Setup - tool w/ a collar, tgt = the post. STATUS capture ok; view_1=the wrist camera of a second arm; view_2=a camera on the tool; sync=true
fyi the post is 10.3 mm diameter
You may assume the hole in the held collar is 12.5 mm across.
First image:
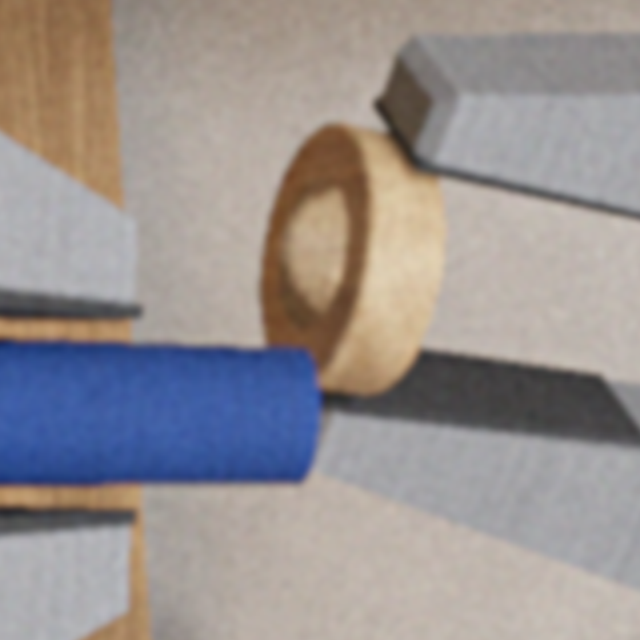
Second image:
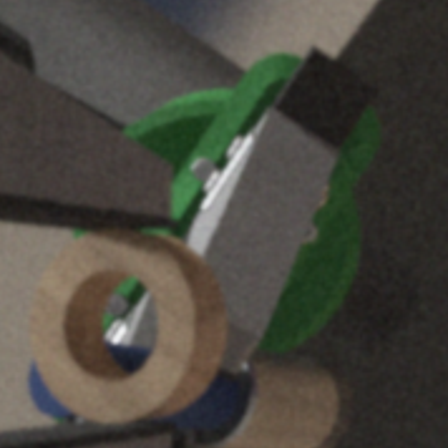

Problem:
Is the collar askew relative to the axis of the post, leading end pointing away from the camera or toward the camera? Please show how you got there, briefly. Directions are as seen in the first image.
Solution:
Leading end at (311, 252)
10 mm back along its center line: (424, 272)
If it were straight, that would be at (431, 260)
The difference has a component of 5.5 px away from the camera
At about 3.99 px/mm, that's 5.5 / 3.99 = 1.4 mm
Its tail end leans asin(1.4 / 10) = 8° that way, so its leading end points toward the camera
Final answer: toward
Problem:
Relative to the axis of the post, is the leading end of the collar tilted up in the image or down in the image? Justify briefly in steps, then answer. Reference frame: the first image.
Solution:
Leading end at (311, 252)
10 mm back along its center line: (424, 272)
If it were straight, that would be at (431, 260)
The difference has a component of 11.7 px down in the image
At about 11.95 px/mm, that's 11.7 / 11.95 = 1.0 mm
Its tail end leans asin(1.0 / 10) = 6° that way, so its leading end points up in the image
Final answer: up
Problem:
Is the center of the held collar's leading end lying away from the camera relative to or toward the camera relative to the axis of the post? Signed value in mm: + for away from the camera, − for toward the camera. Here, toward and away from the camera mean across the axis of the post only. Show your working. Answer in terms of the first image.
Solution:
The first image: leading end at (311, 252), post at (300, 416)
The second image: leading end at (148, 325), post at (60, 375)
Let g be the gap along the axis, d the offset away from the first image's camera, and s the offset downward in the first image
s ≈ -12.7 mm
In the first image it looks 0.6 mm out along the axis: 0.97 g - 0.26 d - 0.01 s = 0.6
In the second image it looks -7.0 mm across the axis (down is positive): 0.43 d + 0.9 s = -7.0
Solving: g = 3.2 mm, d = 10.3 mm
Final answer: +10.3
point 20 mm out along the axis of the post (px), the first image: (551, 419)
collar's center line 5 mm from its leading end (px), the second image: (117, 325)
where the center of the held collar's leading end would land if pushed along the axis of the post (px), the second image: (167, 329)
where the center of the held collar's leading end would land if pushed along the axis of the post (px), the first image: (270, 249)
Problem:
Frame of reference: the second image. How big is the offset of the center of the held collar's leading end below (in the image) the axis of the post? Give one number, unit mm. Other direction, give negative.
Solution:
-7.5
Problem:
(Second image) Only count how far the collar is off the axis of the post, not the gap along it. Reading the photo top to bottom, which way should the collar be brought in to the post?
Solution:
Toward the bottom
